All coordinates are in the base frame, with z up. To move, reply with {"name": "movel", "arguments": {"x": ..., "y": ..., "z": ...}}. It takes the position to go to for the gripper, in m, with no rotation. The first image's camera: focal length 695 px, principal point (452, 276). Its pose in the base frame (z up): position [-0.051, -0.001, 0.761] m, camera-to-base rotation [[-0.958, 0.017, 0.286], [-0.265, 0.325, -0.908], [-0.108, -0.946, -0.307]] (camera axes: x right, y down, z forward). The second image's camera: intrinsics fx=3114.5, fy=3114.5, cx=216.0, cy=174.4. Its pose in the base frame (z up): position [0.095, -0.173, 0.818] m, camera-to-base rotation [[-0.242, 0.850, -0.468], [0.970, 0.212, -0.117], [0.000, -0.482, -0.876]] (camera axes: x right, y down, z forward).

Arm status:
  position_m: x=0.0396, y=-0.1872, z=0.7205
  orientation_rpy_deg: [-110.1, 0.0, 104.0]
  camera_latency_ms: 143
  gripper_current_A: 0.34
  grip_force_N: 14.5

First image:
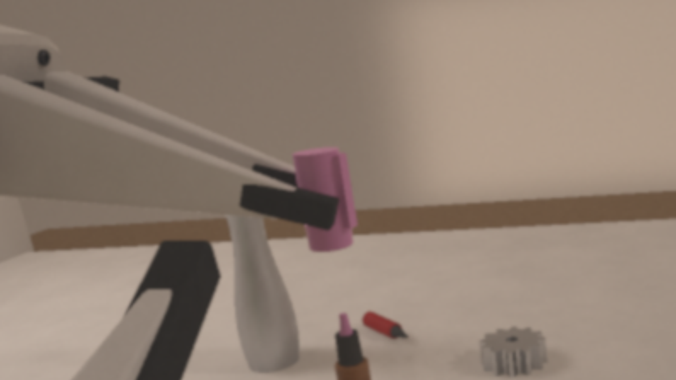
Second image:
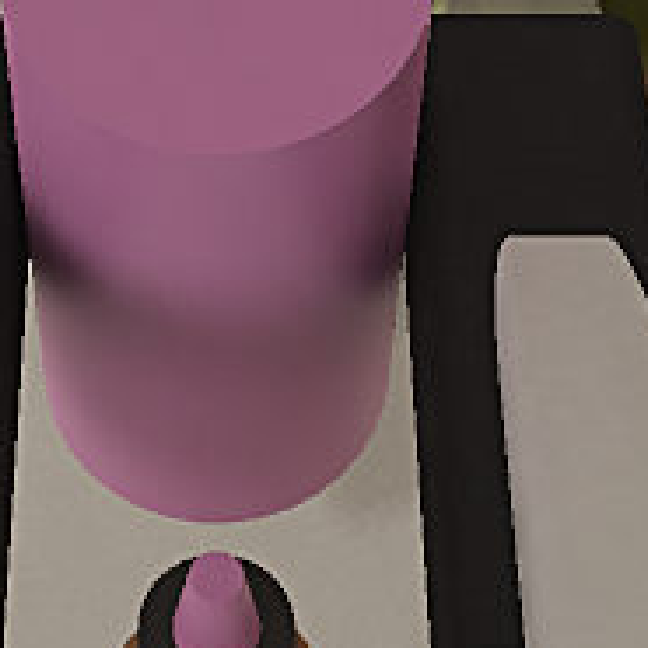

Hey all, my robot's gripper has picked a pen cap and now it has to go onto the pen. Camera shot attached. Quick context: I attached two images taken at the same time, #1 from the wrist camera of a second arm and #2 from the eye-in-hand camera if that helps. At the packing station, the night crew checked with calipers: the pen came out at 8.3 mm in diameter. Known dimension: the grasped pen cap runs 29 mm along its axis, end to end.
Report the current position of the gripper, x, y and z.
x=0.0396, y=-0.1872, z=0.7205
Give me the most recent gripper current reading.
0.34 A
